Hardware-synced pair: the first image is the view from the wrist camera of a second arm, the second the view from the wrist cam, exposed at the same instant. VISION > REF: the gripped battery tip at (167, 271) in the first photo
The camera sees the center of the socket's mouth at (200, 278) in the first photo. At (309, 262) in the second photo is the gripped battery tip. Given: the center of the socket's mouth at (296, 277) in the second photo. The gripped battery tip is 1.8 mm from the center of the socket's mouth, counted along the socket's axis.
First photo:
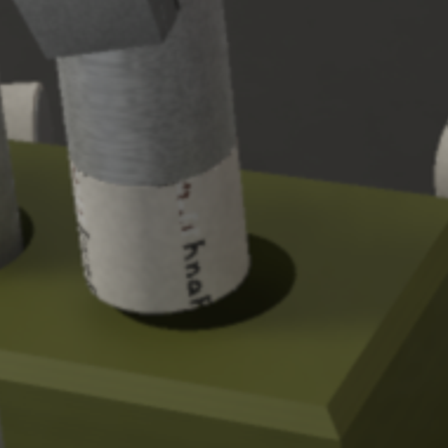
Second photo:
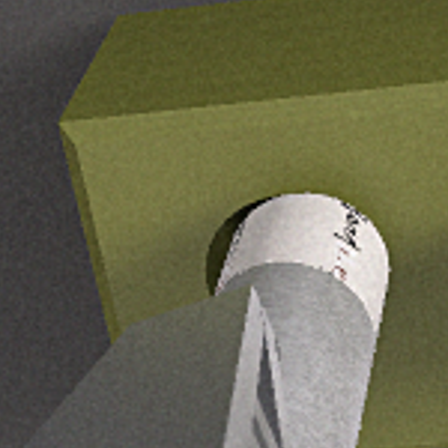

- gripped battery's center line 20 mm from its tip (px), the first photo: (143, 68)
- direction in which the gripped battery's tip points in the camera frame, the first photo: [0.13, 0.89, 0.44]
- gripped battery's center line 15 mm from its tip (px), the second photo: (286, 350)
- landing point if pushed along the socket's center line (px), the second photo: (312, 252)
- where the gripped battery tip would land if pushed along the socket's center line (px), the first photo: (169, 289)
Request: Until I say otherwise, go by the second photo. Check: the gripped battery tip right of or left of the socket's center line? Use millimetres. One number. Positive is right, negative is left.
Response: +0.8
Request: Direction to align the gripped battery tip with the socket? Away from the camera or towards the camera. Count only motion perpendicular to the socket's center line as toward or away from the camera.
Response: away
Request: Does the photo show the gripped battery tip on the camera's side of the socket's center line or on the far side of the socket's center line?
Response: camera's side
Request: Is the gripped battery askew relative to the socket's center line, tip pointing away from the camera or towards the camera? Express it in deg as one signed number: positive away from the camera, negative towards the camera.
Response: 0
